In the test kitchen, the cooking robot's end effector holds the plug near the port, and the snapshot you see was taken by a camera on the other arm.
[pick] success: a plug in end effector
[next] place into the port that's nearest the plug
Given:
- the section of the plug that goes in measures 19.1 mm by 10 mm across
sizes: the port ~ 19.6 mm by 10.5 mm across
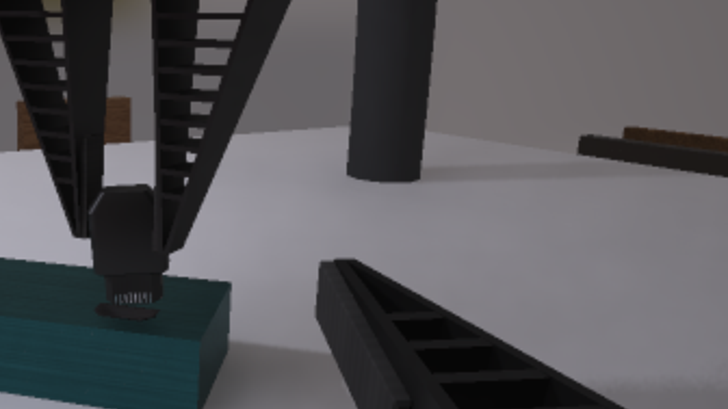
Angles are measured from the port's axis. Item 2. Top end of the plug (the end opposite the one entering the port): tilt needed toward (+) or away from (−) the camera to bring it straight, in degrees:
-5°
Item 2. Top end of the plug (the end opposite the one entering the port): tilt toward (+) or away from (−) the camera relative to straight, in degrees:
5°
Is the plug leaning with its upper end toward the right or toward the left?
Its upper end is leaning toward the left.
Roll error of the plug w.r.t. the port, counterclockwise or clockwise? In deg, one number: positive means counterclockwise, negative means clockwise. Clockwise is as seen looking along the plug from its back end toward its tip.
+11
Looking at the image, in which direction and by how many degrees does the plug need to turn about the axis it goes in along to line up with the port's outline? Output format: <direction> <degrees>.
clockwise 11
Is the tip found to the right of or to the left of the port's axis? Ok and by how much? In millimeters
3.3 mm right
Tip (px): (135, 297)
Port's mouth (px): (125, 312)
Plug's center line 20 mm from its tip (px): (129, 243)
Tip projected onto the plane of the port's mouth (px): (134, 314)
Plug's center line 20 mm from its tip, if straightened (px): (136, 241)
